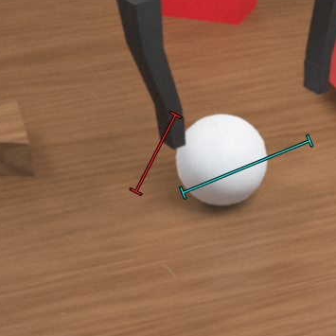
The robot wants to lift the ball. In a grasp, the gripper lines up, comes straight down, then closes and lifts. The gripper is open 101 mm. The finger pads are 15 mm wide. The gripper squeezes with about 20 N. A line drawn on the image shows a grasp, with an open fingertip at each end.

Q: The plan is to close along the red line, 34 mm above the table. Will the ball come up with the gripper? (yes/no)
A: no
